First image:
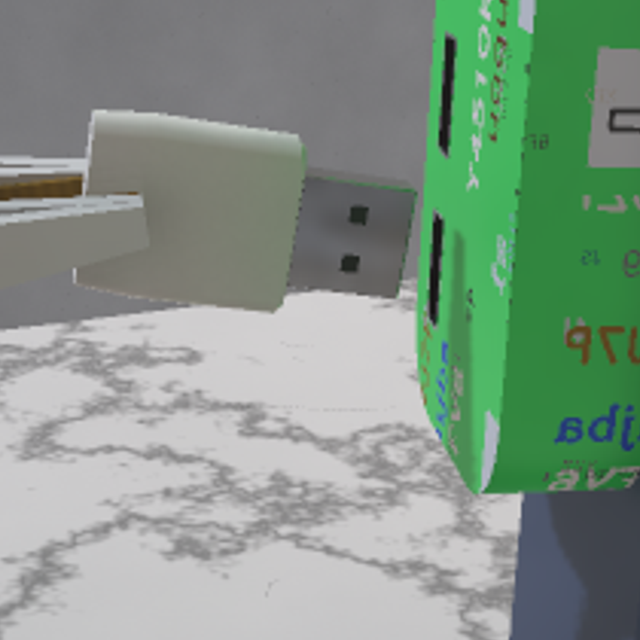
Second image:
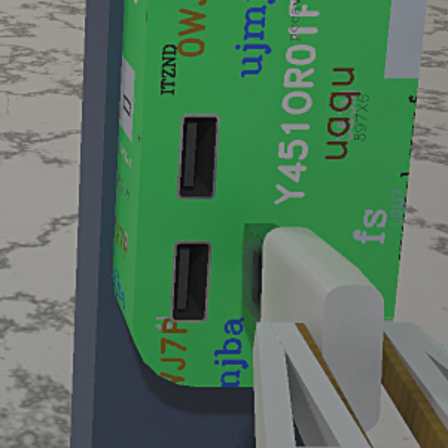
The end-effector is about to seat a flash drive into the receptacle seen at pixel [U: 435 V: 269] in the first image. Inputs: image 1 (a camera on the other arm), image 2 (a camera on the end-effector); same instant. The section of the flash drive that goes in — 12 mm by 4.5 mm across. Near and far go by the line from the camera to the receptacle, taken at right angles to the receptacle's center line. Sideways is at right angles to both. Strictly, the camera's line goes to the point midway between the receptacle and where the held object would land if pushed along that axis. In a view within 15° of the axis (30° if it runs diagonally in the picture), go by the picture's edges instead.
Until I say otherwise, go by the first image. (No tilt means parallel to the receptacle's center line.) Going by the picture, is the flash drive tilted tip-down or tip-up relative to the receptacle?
tip-down

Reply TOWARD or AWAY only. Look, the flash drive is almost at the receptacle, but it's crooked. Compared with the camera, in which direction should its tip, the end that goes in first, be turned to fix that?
TOWARD

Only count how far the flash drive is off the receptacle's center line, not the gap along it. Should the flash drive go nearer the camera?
No

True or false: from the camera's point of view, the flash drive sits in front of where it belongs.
True

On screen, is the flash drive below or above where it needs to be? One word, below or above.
above

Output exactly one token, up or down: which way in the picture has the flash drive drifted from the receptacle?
up

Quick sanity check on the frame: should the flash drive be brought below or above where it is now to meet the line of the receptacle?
Below
